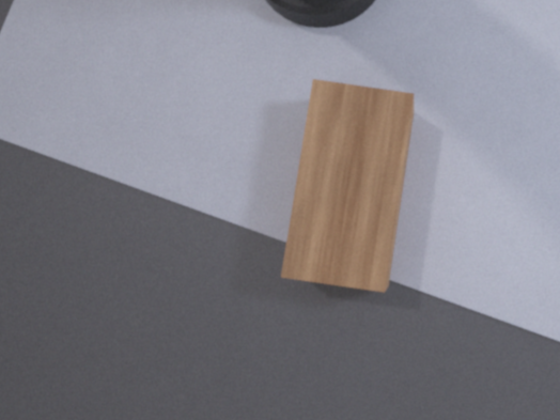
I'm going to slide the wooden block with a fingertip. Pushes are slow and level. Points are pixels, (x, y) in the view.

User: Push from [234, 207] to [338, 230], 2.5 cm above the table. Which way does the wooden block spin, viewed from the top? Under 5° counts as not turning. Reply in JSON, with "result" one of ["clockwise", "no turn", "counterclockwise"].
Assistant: {"result": "counterclockwise"}
